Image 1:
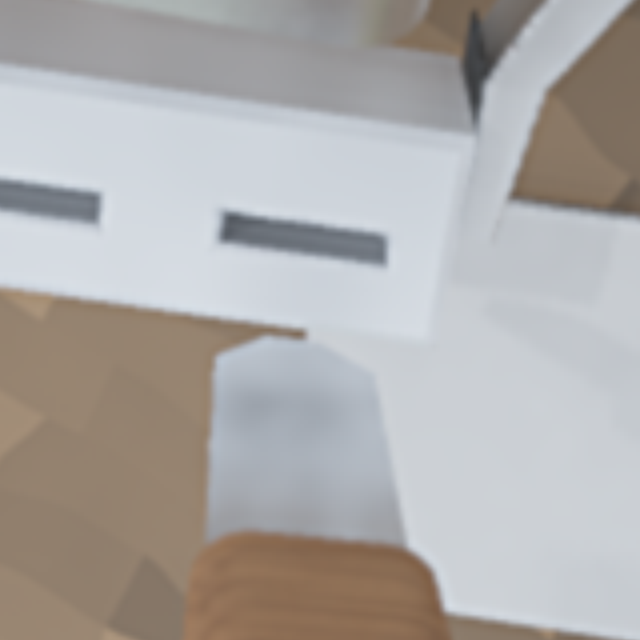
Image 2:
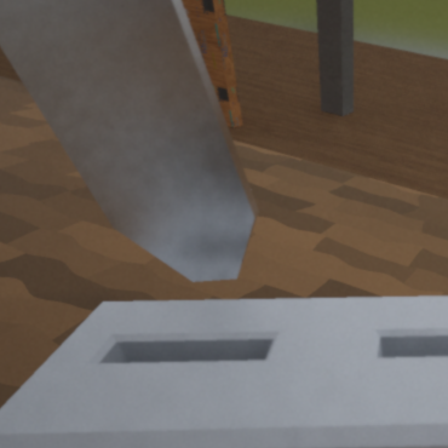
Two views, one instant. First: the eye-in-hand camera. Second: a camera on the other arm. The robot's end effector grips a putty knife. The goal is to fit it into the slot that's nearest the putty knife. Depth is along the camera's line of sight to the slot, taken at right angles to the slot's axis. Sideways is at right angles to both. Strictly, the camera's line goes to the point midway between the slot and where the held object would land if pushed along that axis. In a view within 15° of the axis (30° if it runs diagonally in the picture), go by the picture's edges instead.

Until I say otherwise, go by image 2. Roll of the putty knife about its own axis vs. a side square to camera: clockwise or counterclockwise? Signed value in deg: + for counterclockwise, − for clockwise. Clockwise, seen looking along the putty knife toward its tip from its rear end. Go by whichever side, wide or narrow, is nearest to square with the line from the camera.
-33
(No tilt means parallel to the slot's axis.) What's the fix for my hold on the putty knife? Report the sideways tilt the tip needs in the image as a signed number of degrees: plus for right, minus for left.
-4°
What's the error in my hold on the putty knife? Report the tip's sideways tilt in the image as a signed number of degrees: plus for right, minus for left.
4°
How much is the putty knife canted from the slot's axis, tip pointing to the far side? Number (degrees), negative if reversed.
0
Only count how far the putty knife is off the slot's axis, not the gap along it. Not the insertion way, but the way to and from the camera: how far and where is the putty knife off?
8.1 mm too far from the camera
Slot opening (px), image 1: (304,240)
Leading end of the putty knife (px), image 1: (292,343)
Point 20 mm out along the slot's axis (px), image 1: (296,317)
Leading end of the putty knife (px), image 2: (216,278)
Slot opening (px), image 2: (187,346)
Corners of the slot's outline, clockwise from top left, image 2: (114,337), (272,334), (263,356), (96,359)
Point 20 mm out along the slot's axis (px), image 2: (95,156)
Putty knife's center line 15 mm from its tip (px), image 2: (155,156)
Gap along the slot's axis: 1.9 mm
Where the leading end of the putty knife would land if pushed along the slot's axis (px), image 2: (220,291)
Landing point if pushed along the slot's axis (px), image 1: (293,335)
